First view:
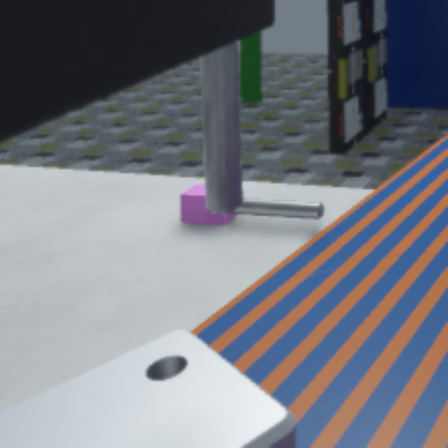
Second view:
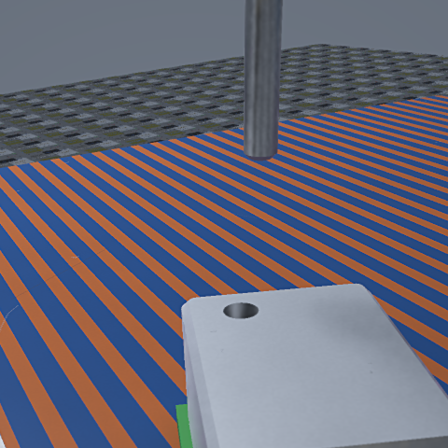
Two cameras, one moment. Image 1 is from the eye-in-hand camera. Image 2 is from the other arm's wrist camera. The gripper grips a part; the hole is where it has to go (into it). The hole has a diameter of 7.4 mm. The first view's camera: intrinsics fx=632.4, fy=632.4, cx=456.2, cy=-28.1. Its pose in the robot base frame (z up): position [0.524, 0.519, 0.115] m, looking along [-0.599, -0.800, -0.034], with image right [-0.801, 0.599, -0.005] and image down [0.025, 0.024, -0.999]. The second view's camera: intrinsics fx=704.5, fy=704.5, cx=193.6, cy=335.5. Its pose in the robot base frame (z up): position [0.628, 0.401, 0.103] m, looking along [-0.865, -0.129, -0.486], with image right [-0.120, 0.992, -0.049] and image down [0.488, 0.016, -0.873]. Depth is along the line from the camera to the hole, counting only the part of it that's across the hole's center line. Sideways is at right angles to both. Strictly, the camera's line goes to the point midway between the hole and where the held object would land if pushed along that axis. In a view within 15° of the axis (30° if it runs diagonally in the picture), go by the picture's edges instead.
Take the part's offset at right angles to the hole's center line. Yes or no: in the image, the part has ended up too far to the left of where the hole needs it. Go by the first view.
No
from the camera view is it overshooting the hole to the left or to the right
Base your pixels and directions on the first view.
to the right
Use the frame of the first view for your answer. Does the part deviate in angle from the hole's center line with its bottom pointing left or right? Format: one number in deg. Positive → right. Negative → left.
1
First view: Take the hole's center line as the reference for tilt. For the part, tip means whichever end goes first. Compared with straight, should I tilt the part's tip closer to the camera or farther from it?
Closer to the camera.
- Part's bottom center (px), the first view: [224, 209]
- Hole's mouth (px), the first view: [166, 367]
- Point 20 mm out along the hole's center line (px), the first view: [164, 263]
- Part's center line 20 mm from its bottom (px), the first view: [221, 107]
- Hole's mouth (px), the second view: [240, 310]
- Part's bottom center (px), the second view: [260, 157]
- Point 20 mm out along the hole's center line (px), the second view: [239, 218]
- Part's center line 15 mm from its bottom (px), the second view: [262, 78]
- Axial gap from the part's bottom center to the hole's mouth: 2.91 cm
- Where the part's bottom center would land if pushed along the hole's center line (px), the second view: [260, 289]
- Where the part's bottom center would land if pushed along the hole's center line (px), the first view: [227, 356]
